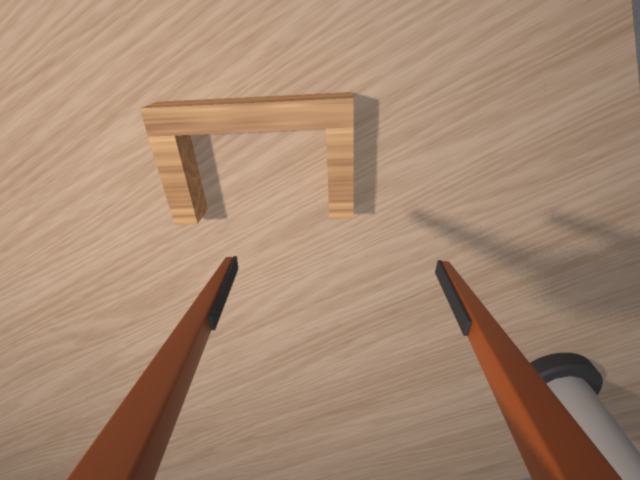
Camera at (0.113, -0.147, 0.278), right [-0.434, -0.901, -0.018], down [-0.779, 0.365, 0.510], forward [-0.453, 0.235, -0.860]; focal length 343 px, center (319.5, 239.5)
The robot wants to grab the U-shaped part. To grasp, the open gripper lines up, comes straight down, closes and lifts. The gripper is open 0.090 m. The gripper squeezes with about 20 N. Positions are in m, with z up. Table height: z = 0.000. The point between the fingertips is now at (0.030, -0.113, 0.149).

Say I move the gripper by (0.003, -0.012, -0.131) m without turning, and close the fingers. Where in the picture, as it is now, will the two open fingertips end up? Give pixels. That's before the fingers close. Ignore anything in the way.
(287, 158) and (404, 160)

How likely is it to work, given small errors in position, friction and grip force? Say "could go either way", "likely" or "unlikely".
likely
